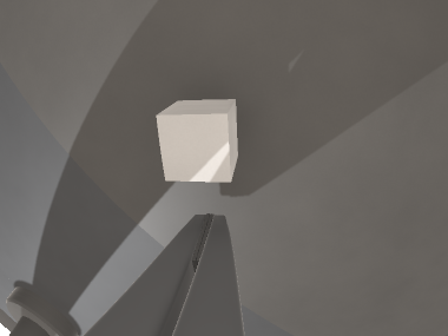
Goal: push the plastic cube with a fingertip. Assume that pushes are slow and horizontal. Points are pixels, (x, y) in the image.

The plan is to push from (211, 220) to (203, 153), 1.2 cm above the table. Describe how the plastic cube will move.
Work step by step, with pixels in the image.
In the image, it goes mostly up.
The center of mass is at (201, 137).
The push's line passes through the center of mass.
Pushing up, through the center of mass, slides it with almost no turn.
Answer: It slides along with almost no turn.
